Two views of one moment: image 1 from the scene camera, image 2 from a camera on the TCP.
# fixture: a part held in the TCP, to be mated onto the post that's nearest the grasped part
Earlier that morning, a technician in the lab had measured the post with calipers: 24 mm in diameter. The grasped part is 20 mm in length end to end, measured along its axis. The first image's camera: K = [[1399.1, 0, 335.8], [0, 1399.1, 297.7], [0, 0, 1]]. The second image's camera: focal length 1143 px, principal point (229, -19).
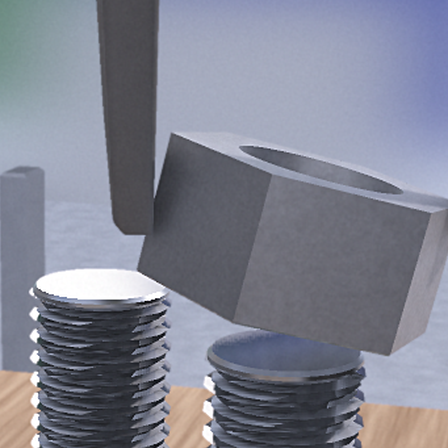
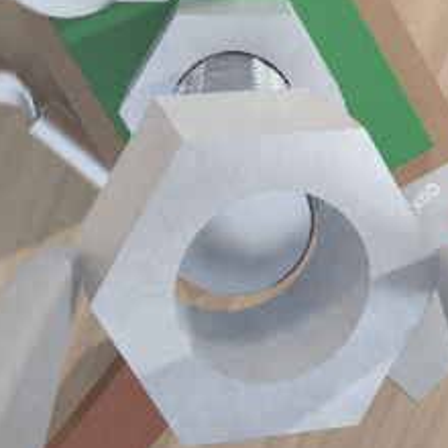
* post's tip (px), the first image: (286, 349)
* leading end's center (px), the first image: (284, 304)
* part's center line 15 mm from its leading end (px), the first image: (311, 205)
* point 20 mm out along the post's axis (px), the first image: (291, 214)
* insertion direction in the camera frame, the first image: [-0.04, 0.97, 0.24]
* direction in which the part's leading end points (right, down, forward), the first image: [-0.27, 0.95, 0.19]
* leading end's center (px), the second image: (234, 226)
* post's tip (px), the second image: (234, 222)
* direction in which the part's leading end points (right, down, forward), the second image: [-0.23, -0.16, 0.96]
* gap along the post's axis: 6.3 mm
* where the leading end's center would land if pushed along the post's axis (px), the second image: (234, 210)
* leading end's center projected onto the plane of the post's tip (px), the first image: (283, 345)

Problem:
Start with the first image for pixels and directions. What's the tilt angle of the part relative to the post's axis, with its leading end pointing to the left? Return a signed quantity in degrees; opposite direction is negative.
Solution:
13

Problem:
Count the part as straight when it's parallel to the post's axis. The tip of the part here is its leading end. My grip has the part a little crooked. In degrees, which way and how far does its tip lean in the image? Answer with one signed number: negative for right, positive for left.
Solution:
13°

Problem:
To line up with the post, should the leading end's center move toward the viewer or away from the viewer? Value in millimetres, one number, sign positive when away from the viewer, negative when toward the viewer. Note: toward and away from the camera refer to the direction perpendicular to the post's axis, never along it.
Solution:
-1.7

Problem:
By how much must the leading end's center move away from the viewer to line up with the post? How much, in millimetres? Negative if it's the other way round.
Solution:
-1.7

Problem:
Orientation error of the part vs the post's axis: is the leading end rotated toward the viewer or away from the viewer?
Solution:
toward

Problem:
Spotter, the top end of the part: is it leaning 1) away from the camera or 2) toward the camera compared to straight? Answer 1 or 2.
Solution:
1

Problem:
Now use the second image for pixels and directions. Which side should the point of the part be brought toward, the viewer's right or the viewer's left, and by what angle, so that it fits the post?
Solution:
The viewer's right, 13°
